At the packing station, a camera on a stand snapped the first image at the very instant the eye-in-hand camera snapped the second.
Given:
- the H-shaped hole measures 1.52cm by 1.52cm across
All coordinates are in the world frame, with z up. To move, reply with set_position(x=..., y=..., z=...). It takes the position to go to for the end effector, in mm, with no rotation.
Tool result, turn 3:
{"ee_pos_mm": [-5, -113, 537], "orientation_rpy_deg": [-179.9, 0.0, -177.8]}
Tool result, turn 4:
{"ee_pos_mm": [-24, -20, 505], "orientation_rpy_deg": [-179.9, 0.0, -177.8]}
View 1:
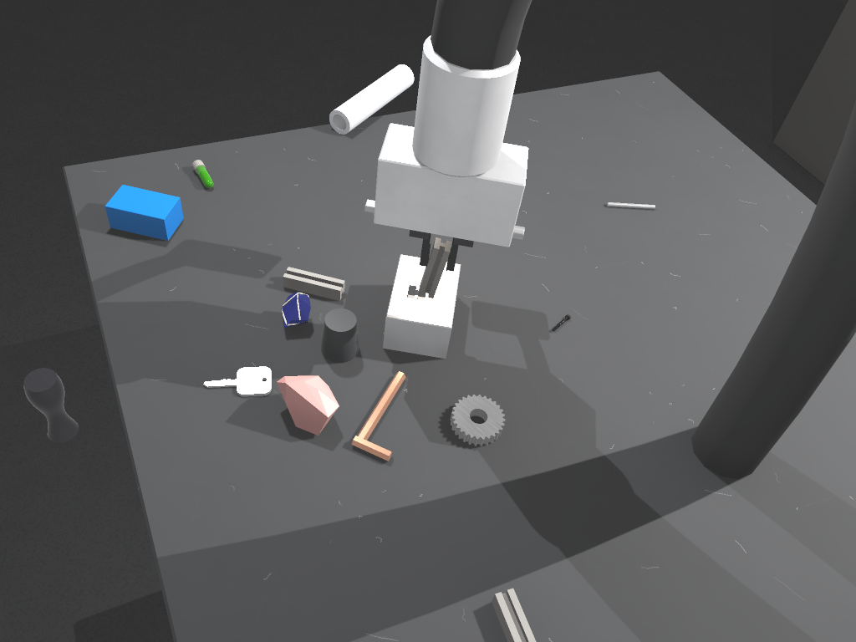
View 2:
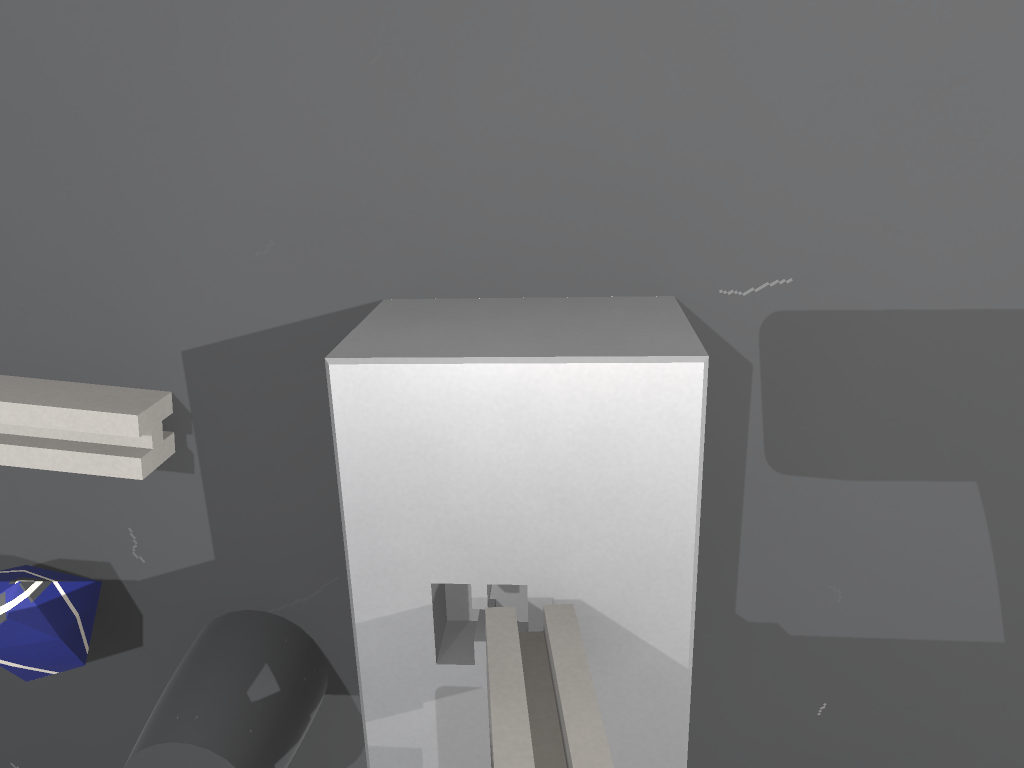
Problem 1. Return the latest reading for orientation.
[-179.9, 0.0, -177.8]

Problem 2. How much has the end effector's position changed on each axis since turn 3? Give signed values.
[-19, 93, -32]

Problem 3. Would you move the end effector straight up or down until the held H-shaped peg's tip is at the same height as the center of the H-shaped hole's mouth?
set_position(x=-24, y=-20, z=501)
